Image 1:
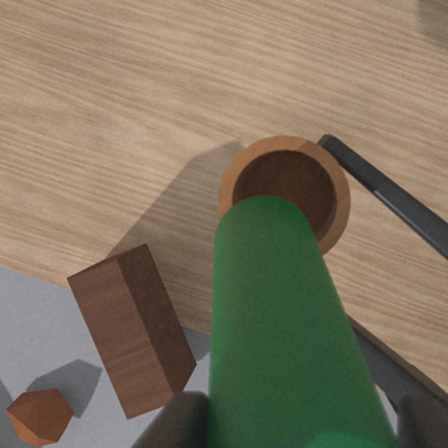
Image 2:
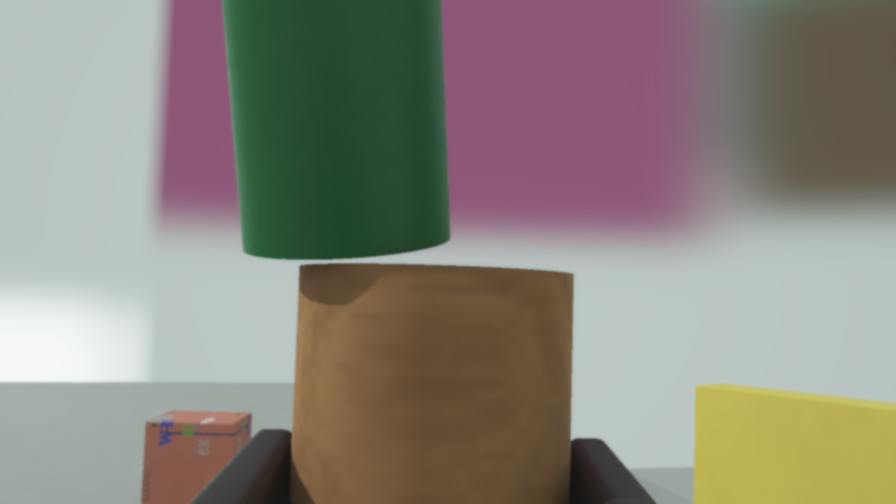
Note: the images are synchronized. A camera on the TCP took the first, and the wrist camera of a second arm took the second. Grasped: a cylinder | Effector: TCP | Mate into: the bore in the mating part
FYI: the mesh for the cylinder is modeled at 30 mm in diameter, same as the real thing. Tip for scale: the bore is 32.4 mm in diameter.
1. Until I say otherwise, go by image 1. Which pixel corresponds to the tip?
x=264, y=243

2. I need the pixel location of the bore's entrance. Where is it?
x=284, y=202

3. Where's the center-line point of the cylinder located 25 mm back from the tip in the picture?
x=269, y=273

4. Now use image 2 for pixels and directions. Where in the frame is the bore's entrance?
x=437, y=270

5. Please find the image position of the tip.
x=348, y=242

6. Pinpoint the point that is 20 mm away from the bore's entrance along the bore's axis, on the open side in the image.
x=441, y=139

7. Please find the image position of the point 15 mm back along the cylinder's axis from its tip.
x=341, y=138

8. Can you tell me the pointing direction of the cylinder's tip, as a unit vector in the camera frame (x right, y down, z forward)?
[0.04, 0.99, 0.16]

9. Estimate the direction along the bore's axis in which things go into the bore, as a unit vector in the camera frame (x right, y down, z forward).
[-0.03, 1.00, -0.06]

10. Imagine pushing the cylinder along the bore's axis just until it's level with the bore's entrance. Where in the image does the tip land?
x=347, y=267

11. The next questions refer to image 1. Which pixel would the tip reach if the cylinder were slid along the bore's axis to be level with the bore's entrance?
x=264, y=241

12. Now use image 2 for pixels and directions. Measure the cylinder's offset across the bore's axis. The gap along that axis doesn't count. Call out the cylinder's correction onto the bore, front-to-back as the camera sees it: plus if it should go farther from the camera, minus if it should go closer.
+3 mm

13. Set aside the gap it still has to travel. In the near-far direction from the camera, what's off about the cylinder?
It's too near the camera.

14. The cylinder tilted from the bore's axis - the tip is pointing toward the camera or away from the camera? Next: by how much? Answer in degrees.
13° away

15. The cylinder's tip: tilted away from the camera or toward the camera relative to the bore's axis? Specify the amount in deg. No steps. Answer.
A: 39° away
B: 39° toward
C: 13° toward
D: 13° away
D

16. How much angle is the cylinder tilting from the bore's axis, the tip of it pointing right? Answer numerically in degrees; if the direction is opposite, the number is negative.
5

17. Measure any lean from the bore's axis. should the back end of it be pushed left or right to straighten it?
right

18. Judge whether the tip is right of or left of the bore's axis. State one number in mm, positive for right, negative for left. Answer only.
-13

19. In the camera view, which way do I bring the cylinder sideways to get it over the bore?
To the right
